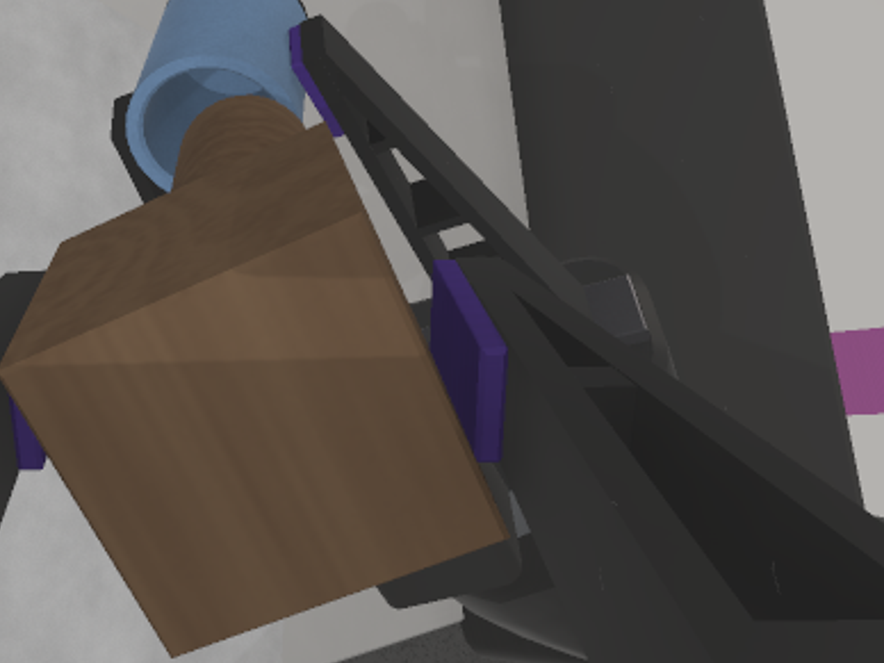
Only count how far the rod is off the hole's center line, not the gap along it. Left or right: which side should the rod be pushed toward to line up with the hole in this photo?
left

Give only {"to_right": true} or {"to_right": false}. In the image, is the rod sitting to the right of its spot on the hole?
{"to_right": true}

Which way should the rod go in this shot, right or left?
It should go left.

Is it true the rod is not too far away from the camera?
Yes

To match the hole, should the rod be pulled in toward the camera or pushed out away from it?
Pushed out

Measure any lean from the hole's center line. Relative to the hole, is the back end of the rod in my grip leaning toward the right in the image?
Yes

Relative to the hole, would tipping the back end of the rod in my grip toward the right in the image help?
No

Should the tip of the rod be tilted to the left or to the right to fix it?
The tip should be tilted to the right.

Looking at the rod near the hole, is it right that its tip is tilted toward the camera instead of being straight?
No

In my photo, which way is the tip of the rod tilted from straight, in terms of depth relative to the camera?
Away from the camera
